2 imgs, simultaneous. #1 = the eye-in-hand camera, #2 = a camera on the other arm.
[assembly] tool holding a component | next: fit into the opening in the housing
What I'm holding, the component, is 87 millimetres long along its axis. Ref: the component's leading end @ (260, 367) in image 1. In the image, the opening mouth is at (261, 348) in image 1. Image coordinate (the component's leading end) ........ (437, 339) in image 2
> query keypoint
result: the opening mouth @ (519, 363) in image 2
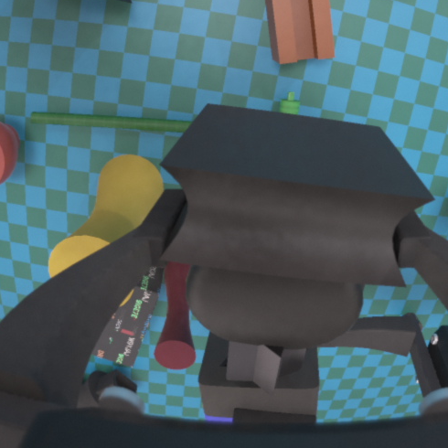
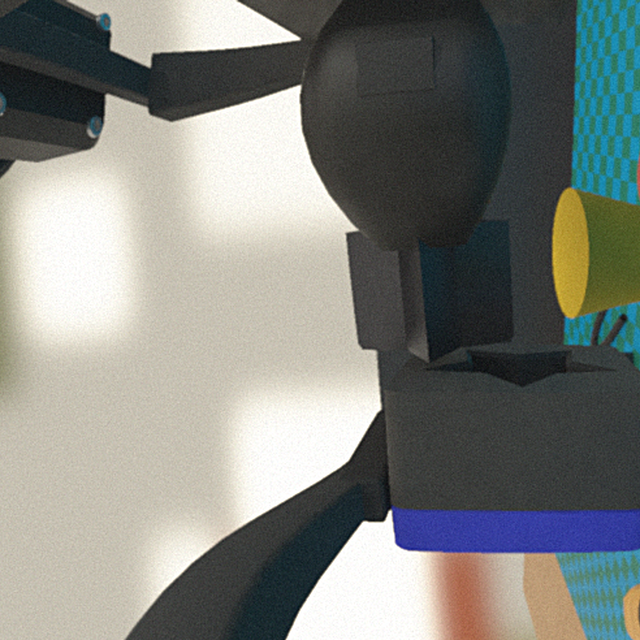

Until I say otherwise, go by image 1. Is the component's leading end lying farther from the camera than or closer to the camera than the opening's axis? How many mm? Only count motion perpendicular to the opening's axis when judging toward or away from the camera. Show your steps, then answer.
Image 1: tip at (260, 367), opening at (261, 348)
Image 2: tip at (437, 339), opening at (519, 363)
Let g be the gap along the axis, d the offset away from image 1's camera, and s the offset to the right in image 1
s ≈ -0.4 mm
In image 1 it looks -7.0 mm out along the axis: 0.73 g + 0.68 d = -7.0
In image 2 it looks -15.3 mm across the axis (right is positive): 0.99 d + 0.1 s = -15.3
Solving: g = 4.8 mm, d = -15.4 mm
So: Closer, 15.4 mm
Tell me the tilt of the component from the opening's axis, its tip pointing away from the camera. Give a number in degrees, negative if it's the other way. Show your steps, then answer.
Tip at (260, 367)
50 mm back along its center line: (278, 257)
If it were straight, that would be at (256, 251)
The difference has a component of 5.0 px closer to the camera
At about 1.66 px/mm, that's 5.0 / 1.66 = 3.0 mm
Its rear end leans asin(3.0 / 50) = 3° that way, so its tip points farther from the camera
So: 3
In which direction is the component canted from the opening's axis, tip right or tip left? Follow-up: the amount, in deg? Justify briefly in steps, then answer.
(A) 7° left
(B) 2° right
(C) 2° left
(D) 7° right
Tip at (260, 367)
50 mm back along its center line: (278, 257)
If it were straight, that would be at (256, 251)
The difference has a component of 21.5 px right
At about 3.31 px/mm, that's 21.5 / 3.31 = 6.5 mm
Its rear end leans asin(6.5 / 50) = 7° that way, so its tip points left
So: A
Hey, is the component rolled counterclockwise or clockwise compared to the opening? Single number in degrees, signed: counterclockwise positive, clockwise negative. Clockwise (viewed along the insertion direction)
1
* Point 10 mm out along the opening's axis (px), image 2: (520, 310)
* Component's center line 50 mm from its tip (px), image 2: (419, 65)
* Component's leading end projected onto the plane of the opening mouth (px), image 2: (438, 364)
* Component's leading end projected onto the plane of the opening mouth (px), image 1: (261, 375)
